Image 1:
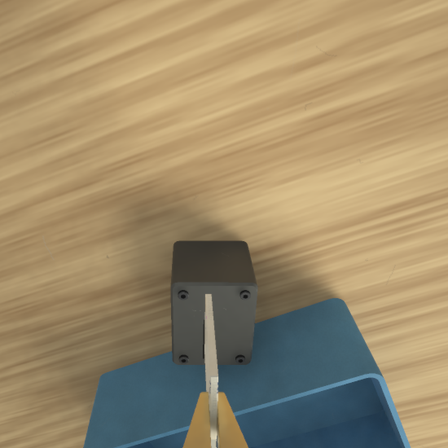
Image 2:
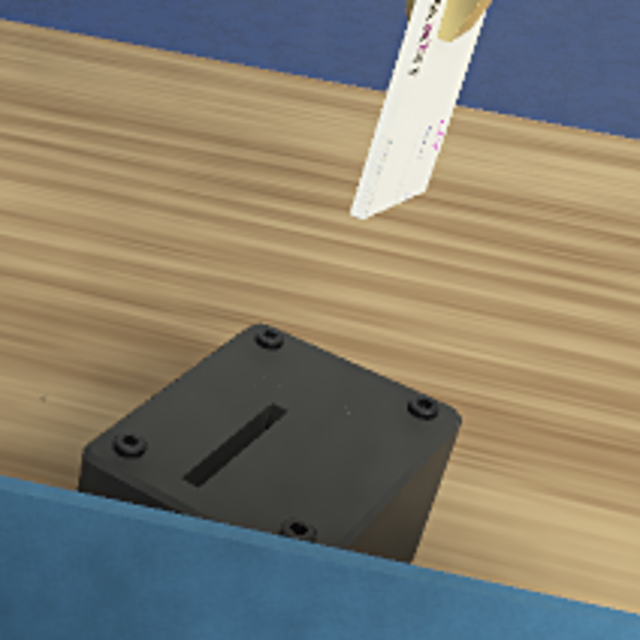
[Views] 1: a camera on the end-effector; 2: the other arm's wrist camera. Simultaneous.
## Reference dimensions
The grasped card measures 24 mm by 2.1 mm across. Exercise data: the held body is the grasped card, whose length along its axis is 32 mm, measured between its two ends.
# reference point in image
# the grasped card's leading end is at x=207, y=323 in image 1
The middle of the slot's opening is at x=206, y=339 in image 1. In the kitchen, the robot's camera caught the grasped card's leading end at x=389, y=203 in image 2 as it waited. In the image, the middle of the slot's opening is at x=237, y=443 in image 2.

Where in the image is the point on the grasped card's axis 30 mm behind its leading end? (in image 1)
x=213, y=406
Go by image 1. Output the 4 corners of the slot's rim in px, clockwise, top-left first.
x=203, y=319, x=210, y=319, x=208, y=358, x=202, y=358
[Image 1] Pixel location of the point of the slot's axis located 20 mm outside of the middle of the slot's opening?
x=208, y=384
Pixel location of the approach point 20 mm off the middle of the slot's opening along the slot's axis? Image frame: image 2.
x=264, y=323
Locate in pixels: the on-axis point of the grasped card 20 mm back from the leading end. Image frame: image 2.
x=431, y=72
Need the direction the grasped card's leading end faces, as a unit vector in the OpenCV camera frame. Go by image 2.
[-0.17, 0.86, 0.49]
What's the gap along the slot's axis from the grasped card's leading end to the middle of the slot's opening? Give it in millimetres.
24 mm
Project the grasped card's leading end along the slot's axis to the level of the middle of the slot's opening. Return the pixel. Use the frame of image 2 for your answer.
x=351, y=338
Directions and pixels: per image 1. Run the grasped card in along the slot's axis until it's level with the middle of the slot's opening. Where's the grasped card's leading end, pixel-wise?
x=205, y=273
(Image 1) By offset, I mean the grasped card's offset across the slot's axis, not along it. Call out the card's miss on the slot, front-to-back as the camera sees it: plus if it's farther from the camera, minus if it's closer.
-38 mm
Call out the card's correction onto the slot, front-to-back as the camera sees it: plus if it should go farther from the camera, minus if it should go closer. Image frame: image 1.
+38 mm
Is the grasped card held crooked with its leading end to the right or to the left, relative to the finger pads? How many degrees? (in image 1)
0°
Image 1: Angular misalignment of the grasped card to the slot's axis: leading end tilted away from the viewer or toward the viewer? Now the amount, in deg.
Away, 8°
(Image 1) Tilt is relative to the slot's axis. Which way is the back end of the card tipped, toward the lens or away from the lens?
Toward the lens
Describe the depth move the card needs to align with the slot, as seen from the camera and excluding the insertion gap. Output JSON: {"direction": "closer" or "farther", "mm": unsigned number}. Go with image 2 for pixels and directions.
{"direction": "closer", "mm": 36}
